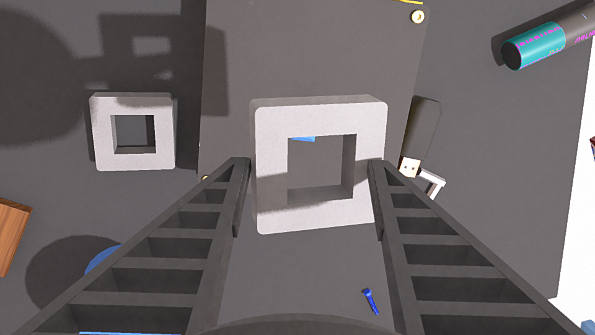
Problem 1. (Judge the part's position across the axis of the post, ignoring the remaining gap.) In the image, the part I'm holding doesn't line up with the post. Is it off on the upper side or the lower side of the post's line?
upper
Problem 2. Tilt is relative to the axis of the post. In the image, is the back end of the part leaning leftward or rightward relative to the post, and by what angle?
Rightward, 12°
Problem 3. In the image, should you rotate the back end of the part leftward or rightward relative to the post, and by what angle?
Leftward, 12°
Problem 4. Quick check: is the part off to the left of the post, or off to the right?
It's off to the left.
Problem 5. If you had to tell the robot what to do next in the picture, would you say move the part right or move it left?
I'd say move it right.
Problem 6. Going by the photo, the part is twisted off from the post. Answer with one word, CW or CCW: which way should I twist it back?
CW
